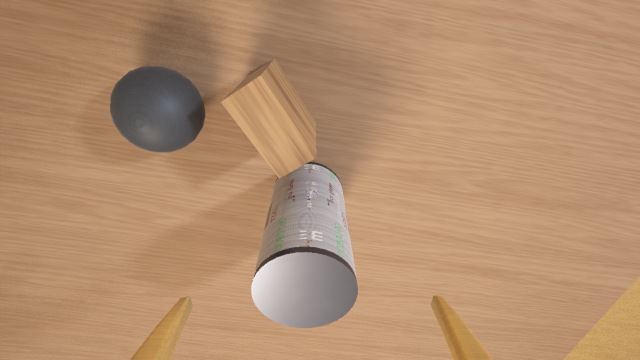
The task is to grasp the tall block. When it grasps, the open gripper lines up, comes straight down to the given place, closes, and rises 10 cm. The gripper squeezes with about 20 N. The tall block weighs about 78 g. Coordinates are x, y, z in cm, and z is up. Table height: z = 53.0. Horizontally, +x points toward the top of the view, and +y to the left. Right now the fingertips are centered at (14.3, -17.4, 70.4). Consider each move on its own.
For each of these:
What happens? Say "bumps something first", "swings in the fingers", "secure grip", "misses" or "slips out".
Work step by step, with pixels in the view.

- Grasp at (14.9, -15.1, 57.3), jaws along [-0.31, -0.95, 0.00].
Open fingertips: (219, 135) and (341, 170)
Their height above the table: 4.3 cm
Way in: clear.
The fingers overlap it by 3.1 cm from their tips.
They meet a corner or a slope.
That's too steep for friction to hold.
Answer: slips out

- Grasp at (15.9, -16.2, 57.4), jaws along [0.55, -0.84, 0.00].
Open fingertips: (247, 173) and (351, 106)
Their height above the table: 4.4 cm
Way in: clear.
The fingers overlap it by 3.0 cm from their tips.
Width at the pads: 2.8 cm
Once gripped, the pads press on it head-on.
Weight: about 78 g
Center of mass: (276, 114), 2.4 cm horizontally from the middle of where it's gripped
The pads can hold that.
Answer: secure grip
